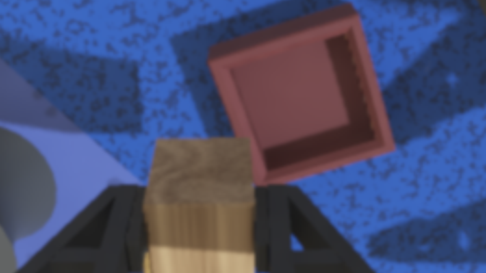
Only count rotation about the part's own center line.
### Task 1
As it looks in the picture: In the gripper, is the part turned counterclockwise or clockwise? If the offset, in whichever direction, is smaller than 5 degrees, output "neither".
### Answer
neither
